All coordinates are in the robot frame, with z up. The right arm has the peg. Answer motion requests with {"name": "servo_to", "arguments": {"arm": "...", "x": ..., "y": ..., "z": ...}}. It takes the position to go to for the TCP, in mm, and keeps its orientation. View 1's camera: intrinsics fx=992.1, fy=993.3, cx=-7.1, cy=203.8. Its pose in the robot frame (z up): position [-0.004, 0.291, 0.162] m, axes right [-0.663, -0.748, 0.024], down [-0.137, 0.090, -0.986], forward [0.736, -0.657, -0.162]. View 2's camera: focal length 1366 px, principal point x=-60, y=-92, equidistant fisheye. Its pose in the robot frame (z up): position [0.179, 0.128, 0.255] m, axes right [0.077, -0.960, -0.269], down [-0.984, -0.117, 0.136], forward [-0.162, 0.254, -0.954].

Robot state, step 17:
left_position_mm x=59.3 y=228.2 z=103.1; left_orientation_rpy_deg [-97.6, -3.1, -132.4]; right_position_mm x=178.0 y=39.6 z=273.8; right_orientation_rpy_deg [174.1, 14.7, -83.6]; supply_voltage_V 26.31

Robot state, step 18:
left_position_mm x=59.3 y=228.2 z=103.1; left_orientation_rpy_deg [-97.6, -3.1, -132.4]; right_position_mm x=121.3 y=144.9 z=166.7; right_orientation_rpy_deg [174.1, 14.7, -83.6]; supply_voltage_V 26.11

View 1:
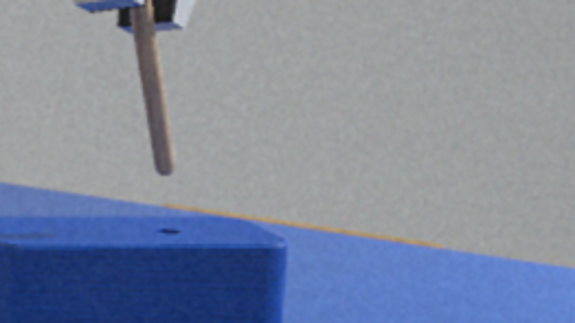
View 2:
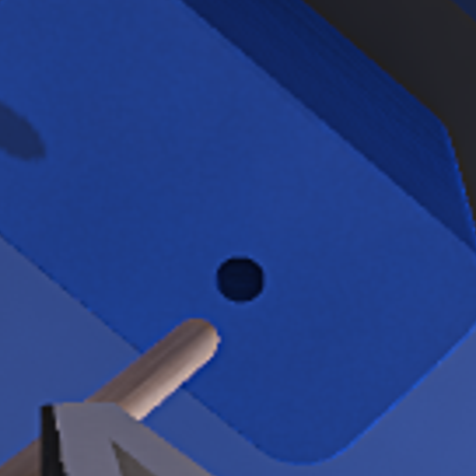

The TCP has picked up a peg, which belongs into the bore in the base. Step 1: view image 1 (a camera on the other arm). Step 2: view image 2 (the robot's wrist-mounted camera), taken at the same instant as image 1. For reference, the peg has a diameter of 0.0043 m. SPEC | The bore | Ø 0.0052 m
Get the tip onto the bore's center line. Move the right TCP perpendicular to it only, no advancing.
{"name": "servo_to", "arguments": {"arm": "right", "x": 122.0, "y": 142.5, "z": 166.7}}
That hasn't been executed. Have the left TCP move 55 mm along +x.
{"name": "servo_to", "arguments": {"arm": "left", "x": 114.3, "y": 228.2, "z": 103.1}}
